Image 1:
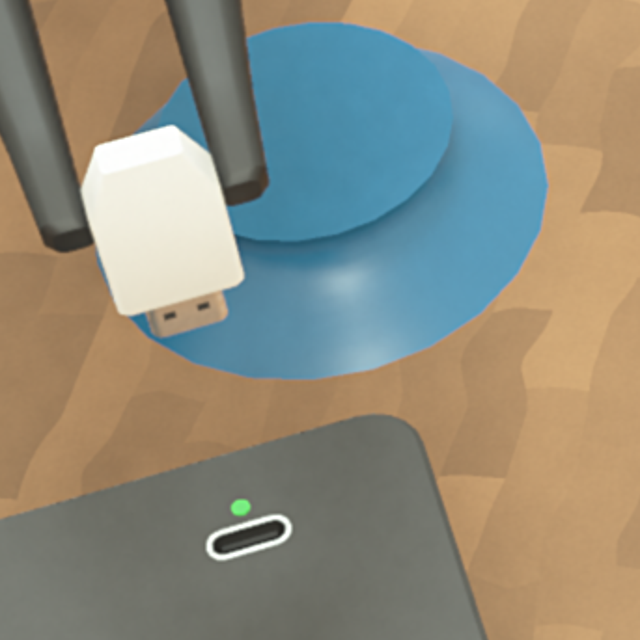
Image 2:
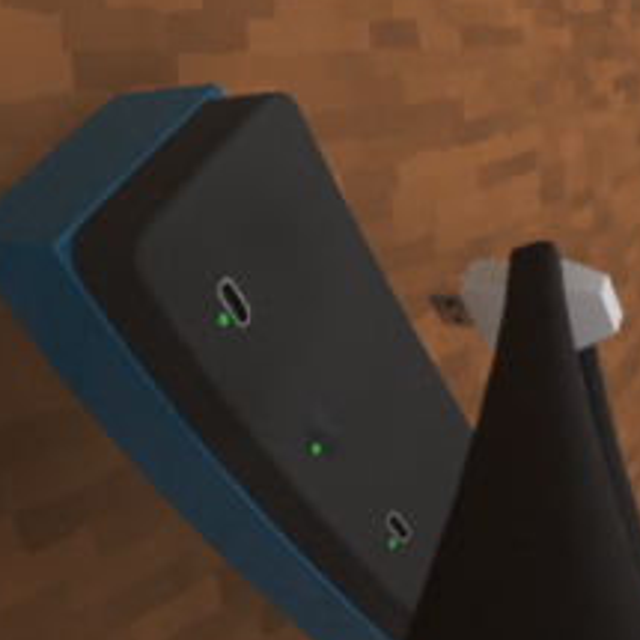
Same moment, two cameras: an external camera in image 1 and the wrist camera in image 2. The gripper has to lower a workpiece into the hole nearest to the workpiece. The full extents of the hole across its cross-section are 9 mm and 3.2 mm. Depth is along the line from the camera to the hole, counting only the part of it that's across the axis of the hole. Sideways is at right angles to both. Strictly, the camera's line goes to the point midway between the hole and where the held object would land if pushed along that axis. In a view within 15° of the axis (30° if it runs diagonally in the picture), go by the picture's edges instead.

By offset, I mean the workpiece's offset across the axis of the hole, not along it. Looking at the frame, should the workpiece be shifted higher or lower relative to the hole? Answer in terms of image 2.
Lower
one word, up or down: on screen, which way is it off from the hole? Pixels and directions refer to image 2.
up
